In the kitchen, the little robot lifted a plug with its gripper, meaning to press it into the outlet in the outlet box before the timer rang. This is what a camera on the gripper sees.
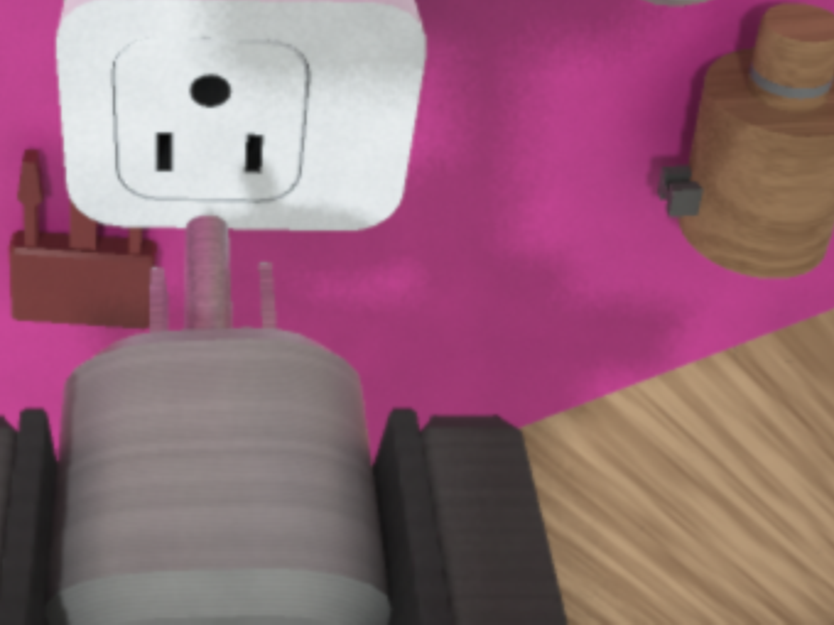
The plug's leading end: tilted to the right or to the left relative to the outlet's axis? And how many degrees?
Left, 1°
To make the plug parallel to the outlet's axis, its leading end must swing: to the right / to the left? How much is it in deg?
Right, 1°
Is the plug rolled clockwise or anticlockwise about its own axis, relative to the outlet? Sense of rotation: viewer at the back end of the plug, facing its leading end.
Anticlockwise
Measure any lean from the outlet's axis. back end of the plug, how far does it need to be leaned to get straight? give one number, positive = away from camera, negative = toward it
-11°
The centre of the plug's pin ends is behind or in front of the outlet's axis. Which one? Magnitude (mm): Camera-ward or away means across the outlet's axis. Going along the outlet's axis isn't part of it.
In front, 2.5 mm
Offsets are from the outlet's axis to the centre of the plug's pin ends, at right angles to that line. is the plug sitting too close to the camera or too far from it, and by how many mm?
too close to the camera, 2.5 mm
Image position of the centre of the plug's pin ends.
(209, 253)
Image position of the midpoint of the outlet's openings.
(209, 124)
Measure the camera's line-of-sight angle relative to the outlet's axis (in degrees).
39°
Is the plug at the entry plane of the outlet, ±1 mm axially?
No
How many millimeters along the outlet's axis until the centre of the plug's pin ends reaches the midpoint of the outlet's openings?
26.6 mm
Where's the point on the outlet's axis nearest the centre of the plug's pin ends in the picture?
(208, 268)
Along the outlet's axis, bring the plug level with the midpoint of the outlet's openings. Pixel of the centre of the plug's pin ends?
(210, 110)
